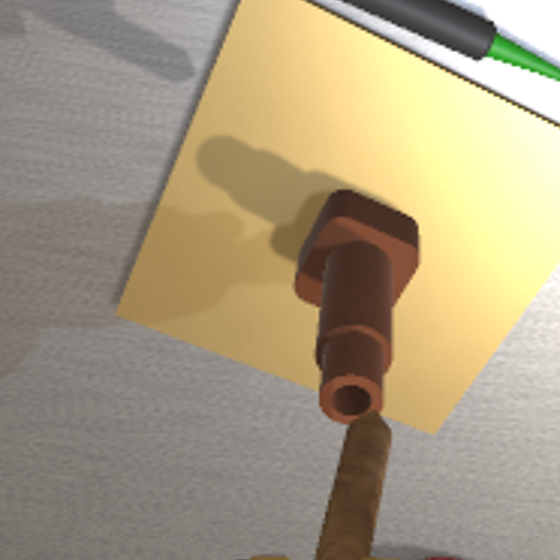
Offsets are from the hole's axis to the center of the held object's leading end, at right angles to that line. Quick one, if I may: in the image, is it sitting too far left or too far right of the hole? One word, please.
right

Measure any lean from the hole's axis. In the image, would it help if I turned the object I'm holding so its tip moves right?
No

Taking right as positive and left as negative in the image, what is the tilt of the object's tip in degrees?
8°

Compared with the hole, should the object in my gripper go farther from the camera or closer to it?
It should go farther from the camera.

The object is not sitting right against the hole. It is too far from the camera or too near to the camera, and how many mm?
Too near to the camera, by 13.5 mm.
